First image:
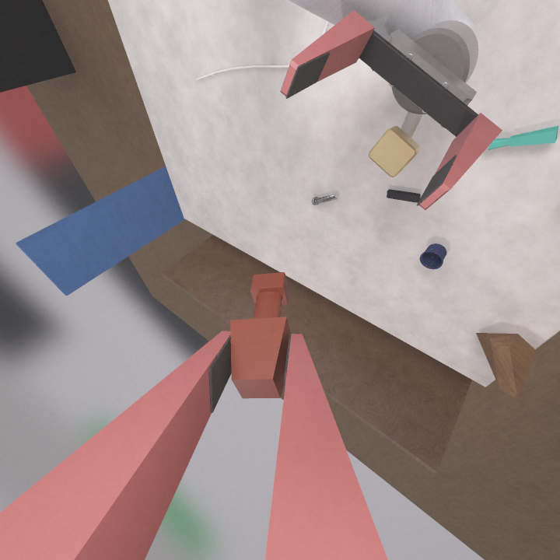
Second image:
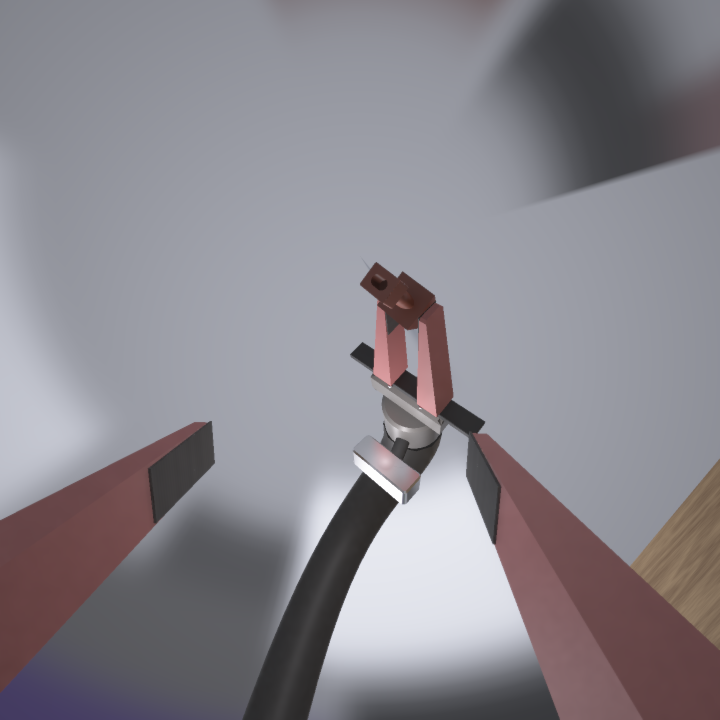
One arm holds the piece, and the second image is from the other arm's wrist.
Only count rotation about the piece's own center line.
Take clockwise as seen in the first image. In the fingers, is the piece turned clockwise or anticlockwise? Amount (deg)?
Anticlockwise, 8 deg
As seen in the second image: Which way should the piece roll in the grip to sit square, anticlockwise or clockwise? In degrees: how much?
Anticlockwise, 8 deg
